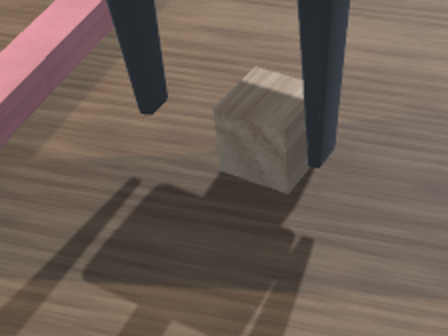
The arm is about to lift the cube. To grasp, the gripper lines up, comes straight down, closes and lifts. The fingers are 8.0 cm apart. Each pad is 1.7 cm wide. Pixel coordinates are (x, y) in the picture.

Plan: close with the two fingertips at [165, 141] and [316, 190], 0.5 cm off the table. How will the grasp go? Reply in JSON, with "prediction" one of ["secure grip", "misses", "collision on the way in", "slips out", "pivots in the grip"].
{"prediction": "secure grip"}
